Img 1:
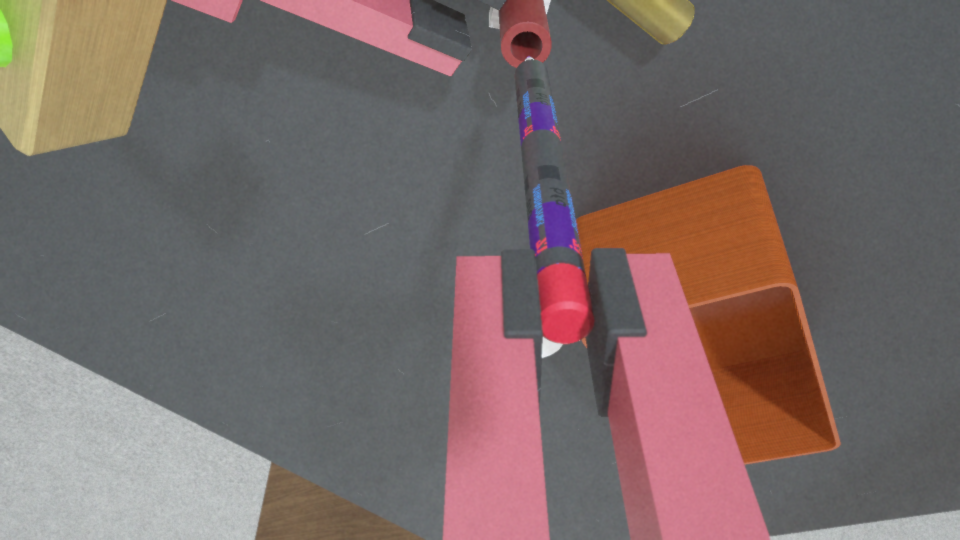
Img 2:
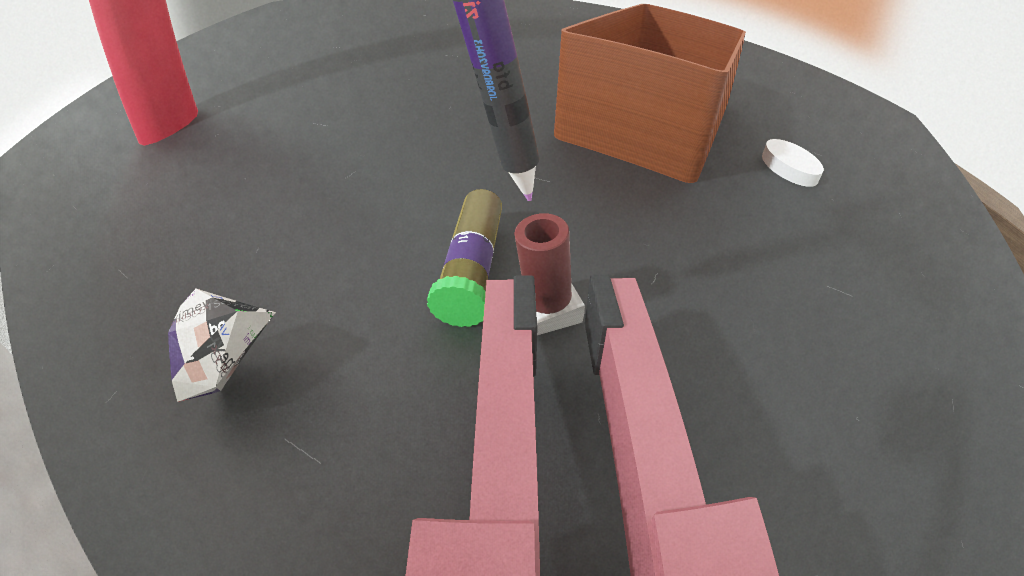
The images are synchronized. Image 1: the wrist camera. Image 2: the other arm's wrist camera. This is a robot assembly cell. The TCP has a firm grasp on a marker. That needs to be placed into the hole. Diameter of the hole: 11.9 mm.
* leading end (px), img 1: x=528, y=57
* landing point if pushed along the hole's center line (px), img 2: x=534, y=234
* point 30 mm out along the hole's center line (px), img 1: x=531, y=87
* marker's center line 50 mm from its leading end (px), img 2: x=492, y=52
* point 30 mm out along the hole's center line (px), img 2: x=533, y=156
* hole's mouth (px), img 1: x=526, y=46
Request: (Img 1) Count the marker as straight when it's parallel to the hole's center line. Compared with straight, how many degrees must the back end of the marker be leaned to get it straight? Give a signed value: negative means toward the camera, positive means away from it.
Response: +6°
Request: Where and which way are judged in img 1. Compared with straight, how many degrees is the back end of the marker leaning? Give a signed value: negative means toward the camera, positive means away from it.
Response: -6°
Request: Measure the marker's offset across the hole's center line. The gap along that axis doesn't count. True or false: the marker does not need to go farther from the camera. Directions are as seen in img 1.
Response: False
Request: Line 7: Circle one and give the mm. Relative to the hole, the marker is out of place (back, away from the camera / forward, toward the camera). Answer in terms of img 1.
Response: Forward, toward the camera, 3.2 mm
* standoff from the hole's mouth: 15.1 mm
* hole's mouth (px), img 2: x=541, y=230
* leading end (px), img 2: x=529, y=200
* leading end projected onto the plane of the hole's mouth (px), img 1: x=526, y=38
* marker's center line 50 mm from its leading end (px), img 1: x=537, y=122
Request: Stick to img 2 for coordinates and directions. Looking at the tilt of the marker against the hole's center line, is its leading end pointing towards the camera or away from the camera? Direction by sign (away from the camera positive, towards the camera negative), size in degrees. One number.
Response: 3
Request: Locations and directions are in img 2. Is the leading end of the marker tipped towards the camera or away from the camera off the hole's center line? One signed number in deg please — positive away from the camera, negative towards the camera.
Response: 3
